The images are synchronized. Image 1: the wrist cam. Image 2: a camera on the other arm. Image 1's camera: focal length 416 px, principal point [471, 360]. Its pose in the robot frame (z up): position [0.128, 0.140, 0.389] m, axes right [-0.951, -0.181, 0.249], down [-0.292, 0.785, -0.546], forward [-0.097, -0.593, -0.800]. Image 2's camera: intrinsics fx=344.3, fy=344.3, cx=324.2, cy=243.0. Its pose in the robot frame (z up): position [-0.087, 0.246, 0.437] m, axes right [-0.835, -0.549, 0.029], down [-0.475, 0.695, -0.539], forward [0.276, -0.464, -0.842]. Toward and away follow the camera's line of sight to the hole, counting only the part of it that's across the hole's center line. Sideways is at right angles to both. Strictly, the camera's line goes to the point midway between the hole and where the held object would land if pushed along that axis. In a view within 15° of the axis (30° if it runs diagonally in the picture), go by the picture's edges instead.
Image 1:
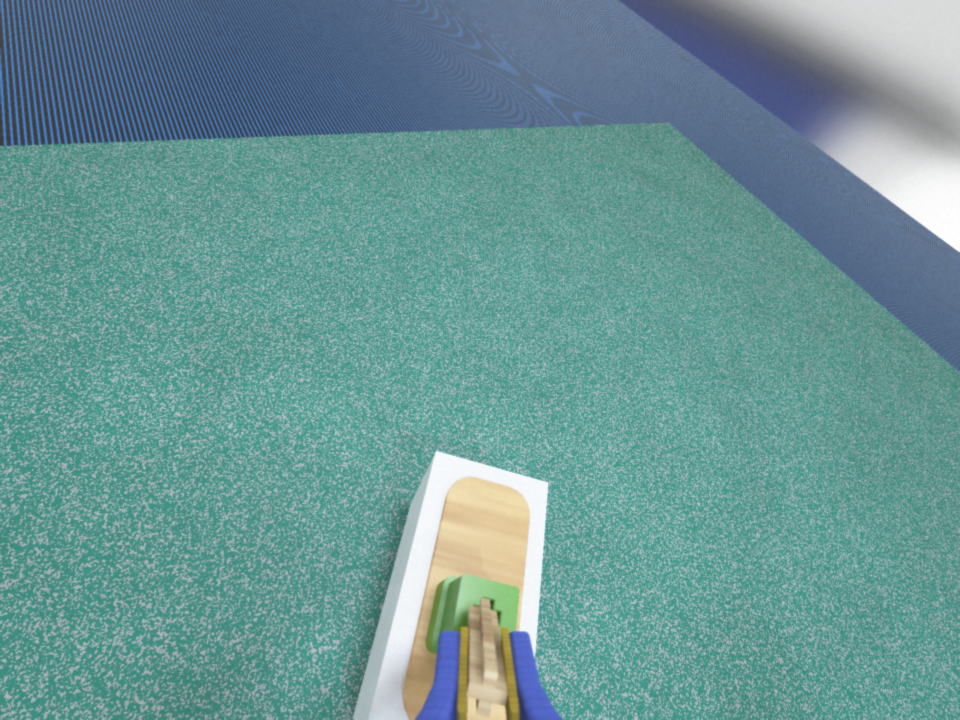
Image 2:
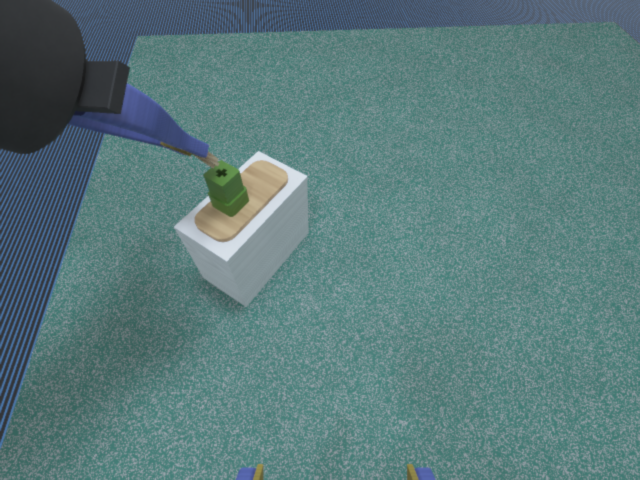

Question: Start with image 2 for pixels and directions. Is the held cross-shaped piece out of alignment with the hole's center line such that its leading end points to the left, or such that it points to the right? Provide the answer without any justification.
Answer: Right

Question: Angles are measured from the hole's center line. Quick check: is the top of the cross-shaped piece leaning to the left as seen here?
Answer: Yes.

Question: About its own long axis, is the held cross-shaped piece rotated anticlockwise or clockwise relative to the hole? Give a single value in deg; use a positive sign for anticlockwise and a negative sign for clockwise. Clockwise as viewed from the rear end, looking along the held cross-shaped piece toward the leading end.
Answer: +1

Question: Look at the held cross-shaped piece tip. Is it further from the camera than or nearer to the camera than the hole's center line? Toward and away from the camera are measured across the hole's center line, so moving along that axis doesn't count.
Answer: Further

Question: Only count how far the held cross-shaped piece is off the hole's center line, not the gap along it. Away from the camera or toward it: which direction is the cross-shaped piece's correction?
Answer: Toward the camera.

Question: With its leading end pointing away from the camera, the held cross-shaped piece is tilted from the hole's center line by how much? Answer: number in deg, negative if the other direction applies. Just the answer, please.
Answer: +9

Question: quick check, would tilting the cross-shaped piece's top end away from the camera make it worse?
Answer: no

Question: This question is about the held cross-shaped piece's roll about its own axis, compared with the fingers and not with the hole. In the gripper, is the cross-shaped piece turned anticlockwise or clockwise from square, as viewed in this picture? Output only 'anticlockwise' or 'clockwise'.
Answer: clockwise
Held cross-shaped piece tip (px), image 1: [482, 612]
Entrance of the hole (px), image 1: [486, 615]
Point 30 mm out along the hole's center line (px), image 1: [517, 609]
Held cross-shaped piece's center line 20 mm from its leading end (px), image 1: [484, 644]
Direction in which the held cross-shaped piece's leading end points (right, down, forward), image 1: [0.00, 0.18, 0.98]
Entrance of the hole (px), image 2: [221, 172]
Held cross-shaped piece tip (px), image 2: [214, 163]
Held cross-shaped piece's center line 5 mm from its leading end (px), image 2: [210, 160]
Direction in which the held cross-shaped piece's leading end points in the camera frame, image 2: [0.34, 0.24, 0.91]
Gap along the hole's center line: 8.5 mm
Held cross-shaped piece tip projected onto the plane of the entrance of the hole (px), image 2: [217, 171]
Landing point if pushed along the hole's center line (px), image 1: [475, 614]
